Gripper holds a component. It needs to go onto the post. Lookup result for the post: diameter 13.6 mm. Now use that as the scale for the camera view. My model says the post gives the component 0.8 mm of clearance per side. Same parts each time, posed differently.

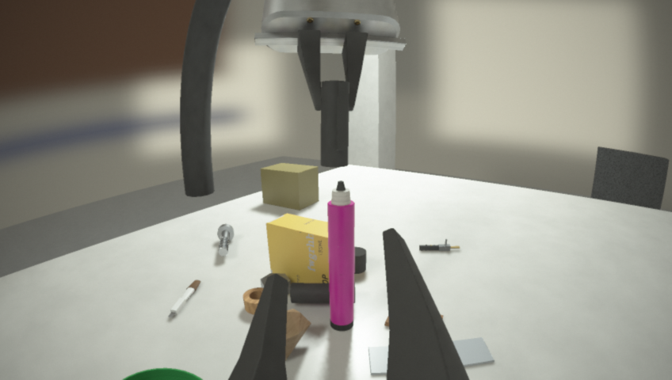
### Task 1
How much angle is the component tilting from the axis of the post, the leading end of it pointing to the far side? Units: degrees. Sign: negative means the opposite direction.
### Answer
-3
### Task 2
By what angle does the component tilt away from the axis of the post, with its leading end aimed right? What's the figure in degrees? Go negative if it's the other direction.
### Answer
-2
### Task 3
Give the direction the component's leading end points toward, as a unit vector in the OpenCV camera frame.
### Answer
[-0.01, 0.98, 0.21]

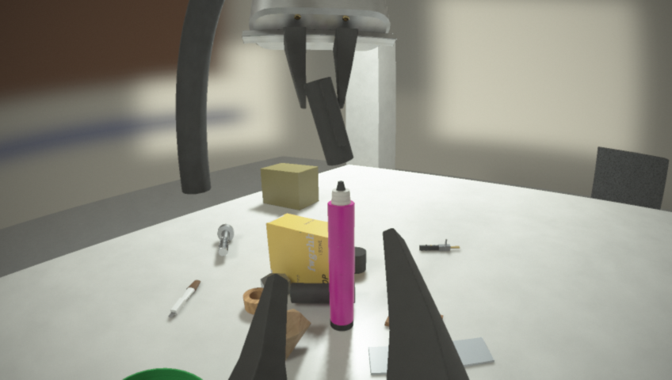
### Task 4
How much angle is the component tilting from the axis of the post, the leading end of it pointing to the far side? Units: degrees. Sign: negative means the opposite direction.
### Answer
2
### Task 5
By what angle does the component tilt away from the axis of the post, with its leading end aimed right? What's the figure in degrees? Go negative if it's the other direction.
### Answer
15
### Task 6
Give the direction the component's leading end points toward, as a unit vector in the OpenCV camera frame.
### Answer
[0.27, 0.92, 0.29]

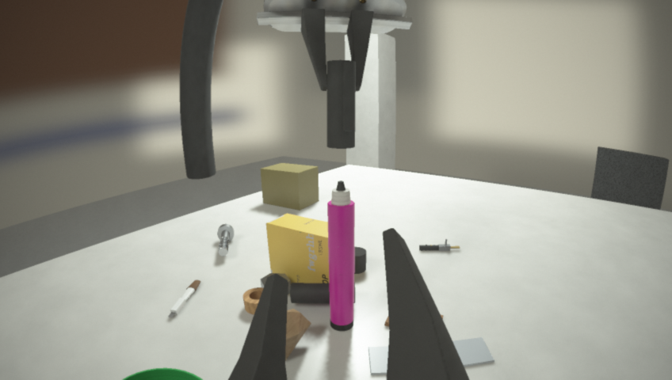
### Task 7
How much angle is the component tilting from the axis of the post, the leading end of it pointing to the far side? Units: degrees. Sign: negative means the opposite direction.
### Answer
0
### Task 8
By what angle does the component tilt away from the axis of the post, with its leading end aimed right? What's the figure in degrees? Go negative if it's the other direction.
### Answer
-1
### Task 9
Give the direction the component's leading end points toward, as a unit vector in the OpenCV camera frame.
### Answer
[0.00, 0.96, 0.27]

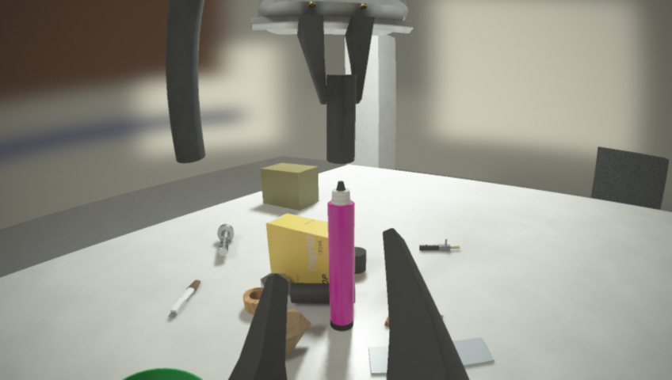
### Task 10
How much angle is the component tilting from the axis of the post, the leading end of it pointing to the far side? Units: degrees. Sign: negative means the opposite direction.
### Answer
7
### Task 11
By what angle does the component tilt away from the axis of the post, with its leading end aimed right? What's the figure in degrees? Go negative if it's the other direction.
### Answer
-1
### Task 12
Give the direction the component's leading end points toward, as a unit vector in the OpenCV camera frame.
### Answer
[-0.01, 0.93, 0.37]

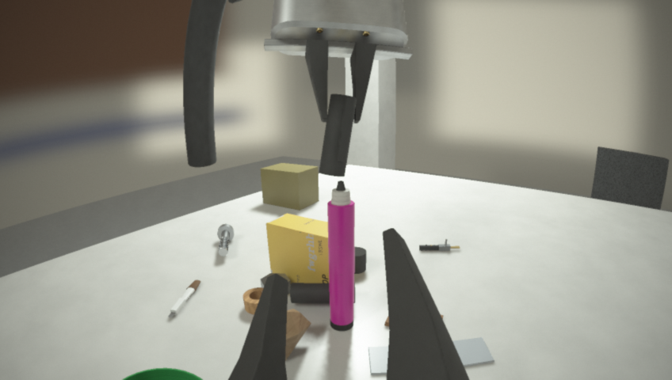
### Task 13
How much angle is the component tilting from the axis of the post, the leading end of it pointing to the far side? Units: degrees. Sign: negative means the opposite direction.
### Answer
-7
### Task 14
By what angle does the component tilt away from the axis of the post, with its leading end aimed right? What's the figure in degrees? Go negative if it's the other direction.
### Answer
-9
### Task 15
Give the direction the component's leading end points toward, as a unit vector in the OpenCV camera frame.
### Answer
[-0.15, 0.98, 0.15]

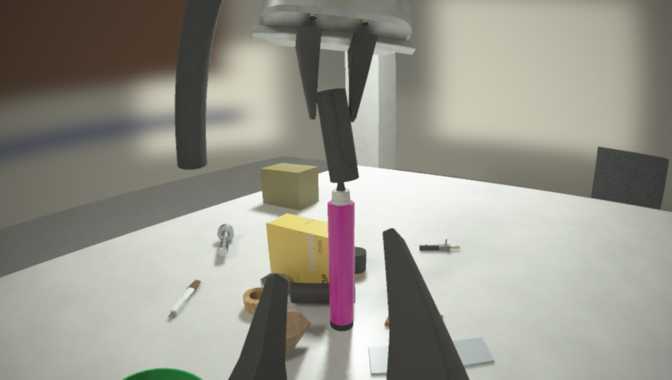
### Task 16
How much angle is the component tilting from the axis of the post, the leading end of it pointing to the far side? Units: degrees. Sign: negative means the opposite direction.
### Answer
-4
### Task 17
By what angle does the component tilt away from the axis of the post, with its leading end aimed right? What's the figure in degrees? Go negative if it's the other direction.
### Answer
8
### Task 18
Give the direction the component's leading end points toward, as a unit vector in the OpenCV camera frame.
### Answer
[0.16, 0.97, 0.20]

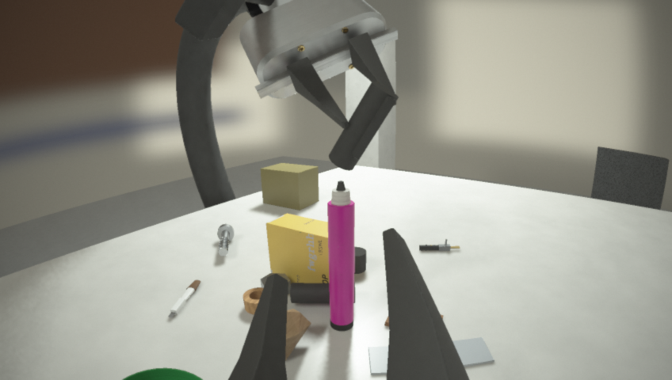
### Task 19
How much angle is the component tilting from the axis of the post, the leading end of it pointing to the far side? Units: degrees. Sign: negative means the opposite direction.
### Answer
17
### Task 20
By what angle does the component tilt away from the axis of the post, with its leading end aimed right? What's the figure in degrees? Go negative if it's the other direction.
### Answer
-29
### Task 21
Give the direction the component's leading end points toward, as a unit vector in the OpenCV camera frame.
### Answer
[-0.47, 0.74, 0.48]

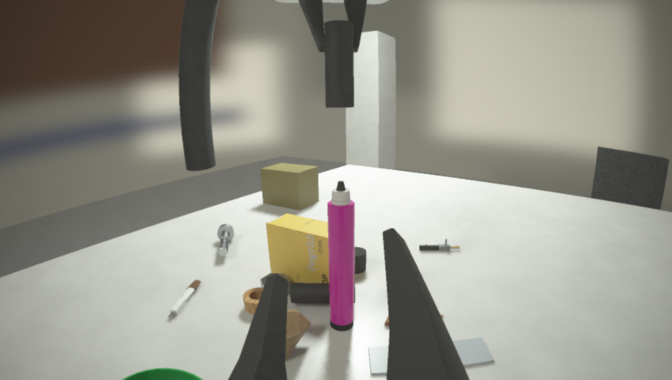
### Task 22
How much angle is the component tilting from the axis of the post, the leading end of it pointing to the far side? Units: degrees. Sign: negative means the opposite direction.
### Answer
0
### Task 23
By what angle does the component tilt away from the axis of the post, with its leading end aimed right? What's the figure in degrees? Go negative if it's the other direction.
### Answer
0
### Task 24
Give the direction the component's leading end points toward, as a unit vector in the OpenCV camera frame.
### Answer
[0.01, 0.96, 0.26]
